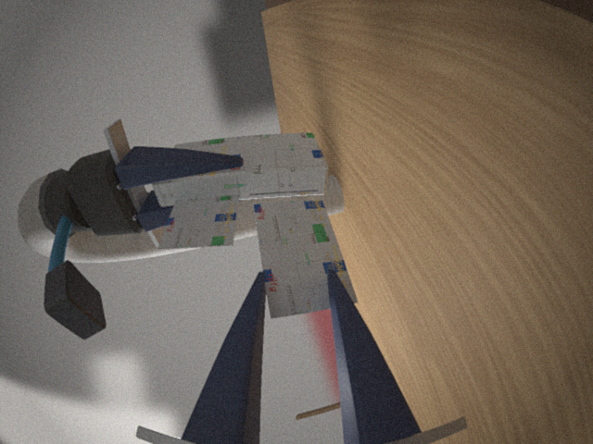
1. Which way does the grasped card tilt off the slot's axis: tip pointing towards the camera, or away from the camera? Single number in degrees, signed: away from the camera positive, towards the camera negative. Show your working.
If it were straight, the grasped card would be seen about 39° from end-on
It's seen about 49° from end-on
Its back end leans 49 - 39 = 10° away from the camera, so its tip points towards the camera
=> -10

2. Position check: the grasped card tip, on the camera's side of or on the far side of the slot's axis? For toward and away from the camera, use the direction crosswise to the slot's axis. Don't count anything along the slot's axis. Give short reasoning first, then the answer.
Tip at (288, 201), slot at (284, 192)
Gap along the axis ≈ 8.7 mm
Pushed straight in, it lands at (287, 194)
Its miss has a component of 2.4 px away from the camera
Scale that way ≈ 1.01 px/mm
Offset = 2.4 / 1.01 = 2.4 mm
=> far side

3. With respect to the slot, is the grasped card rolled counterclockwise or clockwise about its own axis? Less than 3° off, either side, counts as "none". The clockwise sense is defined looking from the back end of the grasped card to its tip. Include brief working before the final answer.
Across its tip, its midline runs from (255, 203) to (320, 199)
Matched to the slot, that would run from (255, 205) to (320, 197)
So it's rolled about 6° clockwise
=> clockwise

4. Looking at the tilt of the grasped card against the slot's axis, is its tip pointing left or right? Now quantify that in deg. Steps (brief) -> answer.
Tip at (288, 201)
50 mm back along its center line: (303, 258)
If it were straight, that would be at (296, 251)
The difference has a component of 6.5 px right
At about 1.59 px/mm, that's 6.5 / 1.59 = 4.1 mm
Its back end leans asin(4.1 / 50) = 5° that way, so its tip points left
=> 5° left

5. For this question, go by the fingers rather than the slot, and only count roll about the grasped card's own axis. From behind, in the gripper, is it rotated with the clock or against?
with

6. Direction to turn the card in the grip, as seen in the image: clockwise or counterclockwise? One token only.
counterclockwise
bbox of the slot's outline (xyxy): [250, 189, 317, 195]
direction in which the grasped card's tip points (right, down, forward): [-0.21, -0.79, 0.58]
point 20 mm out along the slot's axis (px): (286, 208)
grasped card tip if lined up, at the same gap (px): (285, 199)
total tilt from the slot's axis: 11°
